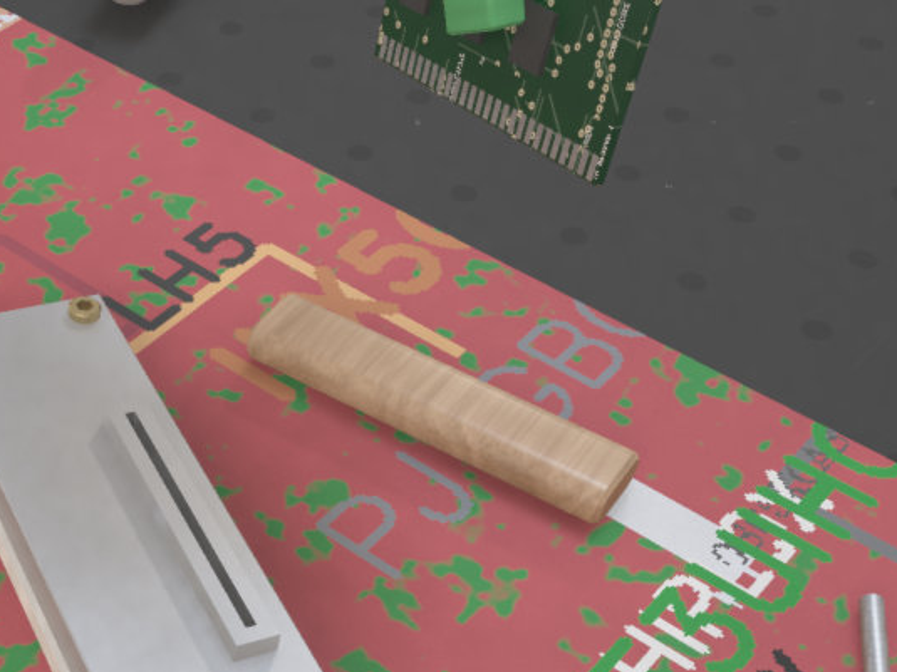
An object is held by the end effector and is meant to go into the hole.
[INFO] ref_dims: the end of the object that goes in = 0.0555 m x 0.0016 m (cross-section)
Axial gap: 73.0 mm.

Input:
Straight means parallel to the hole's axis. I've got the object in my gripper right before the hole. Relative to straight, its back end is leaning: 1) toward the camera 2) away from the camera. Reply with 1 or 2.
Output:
2
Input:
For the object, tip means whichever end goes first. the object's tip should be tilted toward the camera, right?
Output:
no
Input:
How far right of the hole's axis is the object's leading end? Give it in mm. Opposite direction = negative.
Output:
33
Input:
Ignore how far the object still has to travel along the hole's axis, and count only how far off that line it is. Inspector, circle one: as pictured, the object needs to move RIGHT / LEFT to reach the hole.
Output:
Left
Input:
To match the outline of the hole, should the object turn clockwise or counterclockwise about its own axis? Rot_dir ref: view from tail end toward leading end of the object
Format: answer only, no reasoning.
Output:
clockwise
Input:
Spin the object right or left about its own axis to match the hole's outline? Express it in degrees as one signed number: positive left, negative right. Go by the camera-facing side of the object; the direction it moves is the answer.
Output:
4
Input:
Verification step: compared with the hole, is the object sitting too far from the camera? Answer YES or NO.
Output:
YES
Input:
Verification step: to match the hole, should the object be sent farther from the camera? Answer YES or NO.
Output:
NO
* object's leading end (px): [479, 116]
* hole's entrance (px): [186, 513]
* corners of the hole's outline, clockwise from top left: [125, 414], [135, 412], [256, 623], [245, 626]
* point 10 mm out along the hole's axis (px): [192, 473]
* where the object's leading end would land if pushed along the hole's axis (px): [382, 460]
